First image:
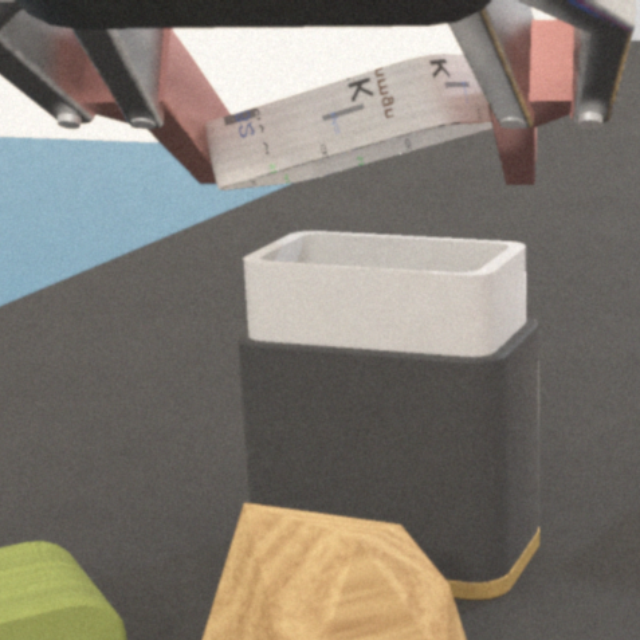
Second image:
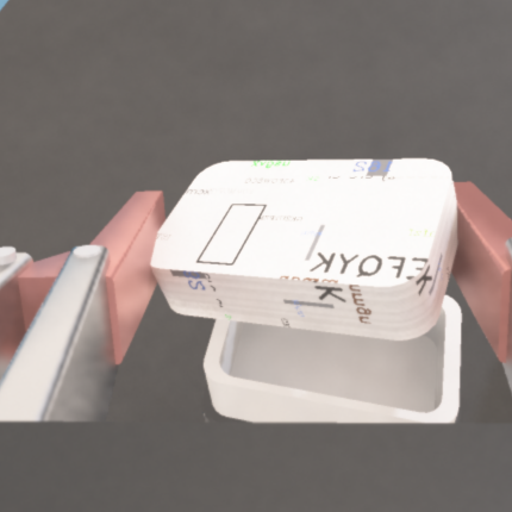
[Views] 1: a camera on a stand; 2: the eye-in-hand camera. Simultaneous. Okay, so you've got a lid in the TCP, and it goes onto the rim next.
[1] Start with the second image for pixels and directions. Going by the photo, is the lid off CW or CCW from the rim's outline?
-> It's off 8° CW.
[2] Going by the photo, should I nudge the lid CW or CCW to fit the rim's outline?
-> Nudge it 8° CCW.
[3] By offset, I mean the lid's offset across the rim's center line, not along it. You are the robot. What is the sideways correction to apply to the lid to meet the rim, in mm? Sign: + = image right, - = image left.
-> +5.4 mm
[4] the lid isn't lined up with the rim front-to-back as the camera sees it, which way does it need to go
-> forward, toward the camera
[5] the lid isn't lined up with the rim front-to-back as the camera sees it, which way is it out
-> back, away from the camera
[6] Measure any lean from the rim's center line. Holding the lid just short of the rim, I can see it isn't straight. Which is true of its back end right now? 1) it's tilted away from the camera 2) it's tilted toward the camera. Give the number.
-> 1
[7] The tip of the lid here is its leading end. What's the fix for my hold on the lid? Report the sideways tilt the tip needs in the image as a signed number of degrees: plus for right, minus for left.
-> -14°
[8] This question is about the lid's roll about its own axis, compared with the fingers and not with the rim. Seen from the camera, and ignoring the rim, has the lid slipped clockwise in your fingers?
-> Yes
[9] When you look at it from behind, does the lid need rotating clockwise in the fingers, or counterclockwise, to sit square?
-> counterclockwise
